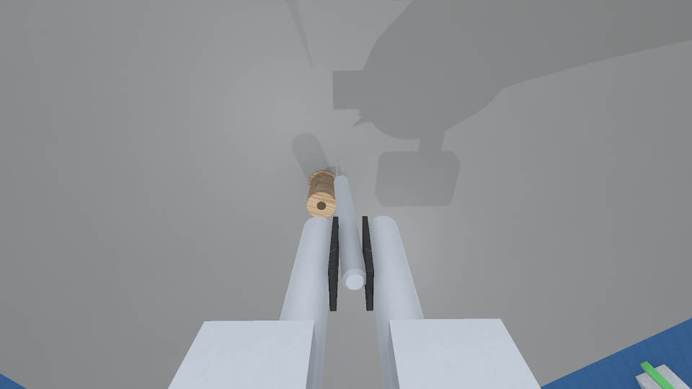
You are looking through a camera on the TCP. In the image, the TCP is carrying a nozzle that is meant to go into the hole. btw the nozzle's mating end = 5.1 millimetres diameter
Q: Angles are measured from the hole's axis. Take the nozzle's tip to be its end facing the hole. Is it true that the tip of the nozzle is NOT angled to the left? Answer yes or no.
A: no

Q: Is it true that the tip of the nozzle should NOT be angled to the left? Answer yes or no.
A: yes

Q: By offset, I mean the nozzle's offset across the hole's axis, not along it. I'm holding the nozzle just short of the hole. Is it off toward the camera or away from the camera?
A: It's off toward the camera.

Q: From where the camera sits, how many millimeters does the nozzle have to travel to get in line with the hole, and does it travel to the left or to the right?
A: 8.7 mm, to the left

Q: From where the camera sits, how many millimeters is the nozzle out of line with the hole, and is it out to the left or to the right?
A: 8.7 mm, to the right

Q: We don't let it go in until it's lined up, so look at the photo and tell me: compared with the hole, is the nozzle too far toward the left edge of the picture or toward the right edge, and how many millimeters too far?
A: Toward the right edge, 8.7 mm
